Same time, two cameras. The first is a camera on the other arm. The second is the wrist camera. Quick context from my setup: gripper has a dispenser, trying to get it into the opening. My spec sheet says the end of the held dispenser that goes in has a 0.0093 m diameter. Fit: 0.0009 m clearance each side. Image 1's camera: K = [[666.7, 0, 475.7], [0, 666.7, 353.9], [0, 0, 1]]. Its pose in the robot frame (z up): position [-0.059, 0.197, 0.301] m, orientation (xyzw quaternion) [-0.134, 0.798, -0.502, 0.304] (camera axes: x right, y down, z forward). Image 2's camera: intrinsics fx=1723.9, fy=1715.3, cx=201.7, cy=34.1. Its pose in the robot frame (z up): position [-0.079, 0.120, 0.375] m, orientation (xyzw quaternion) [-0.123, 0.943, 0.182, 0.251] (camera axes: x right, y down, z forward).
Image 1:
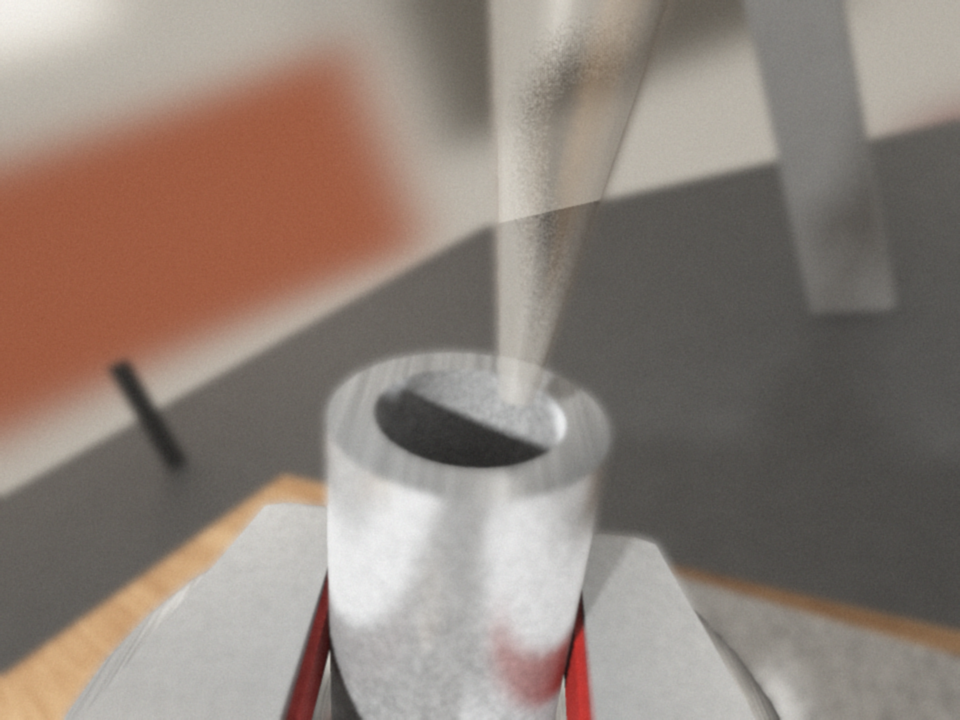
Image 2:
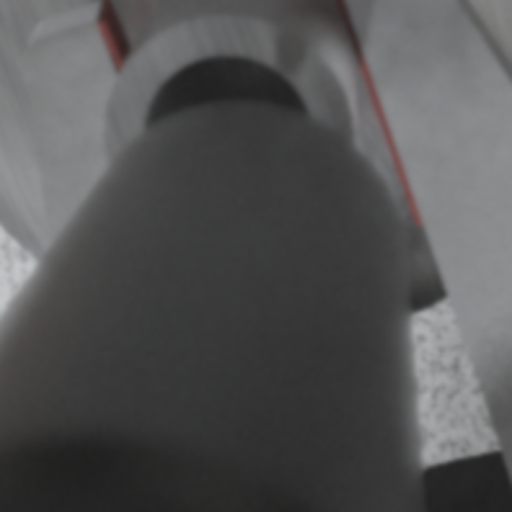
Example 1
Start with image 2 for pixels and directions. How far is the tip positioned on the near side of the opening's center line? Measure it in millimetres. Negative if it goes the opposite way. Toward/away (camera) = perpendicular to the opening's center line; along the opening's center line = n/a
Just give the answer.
0

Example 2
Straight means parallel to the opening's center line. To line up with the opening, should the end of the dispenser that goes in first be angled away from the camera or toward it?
toward

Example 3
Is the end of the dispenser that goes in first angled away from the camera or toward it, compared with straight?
away

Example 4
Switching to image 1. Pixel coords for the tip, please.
(516, 398)

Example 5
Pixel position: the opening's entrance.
(470, 412)

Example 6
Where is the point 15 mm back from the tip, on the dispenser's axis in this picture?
(562, 105)

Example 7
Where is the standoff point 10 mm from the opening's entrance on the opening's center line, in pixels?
(485, 244)

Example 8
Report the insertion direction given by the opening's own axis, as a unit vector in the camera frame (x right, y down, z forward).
[-0.08, 0.90, 0.43]

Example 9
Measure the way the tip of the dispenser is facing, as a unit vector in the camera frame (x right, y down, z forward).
[-0.13, 0.94, 0.32]

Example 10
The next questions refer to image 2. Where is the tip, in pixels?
(270, 159)

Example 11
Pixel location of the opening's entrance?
(228, 136)

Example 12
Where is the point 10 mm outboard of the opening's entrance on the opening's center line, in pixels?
(214, 189)

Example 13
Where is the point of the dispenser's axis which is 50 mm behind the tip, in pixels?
(186, 457)

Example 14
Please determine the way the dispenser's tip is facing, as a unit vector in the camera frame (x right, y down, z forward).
[0.10, -0.14, 0.99]

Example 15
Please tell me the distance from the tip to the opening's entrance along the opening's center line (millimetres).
2 mm

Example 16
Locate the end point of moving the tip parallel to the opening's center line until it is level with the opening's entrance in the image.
(272, 149)

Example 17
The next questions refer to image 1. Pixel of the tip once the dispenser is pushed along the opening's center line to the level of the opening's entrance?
(512, 431)

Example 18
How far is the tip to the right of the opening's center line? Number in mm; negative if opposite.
2

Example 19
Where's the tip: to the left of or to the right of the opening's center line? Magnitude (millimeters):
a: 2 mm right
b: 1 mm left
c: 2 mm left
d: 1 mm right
a

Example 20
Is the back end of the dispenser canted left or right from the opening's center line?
right

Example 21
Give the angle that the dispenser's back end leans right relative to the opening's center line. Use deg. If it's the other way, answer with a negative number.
2.0

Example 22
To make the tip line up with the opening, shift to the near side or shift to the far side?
far side

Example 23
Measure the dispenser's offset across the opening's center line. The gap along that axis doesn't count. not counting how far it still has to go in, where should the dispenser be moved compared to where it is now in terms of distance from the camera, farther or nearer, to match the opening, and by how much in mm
farther, 2 mm
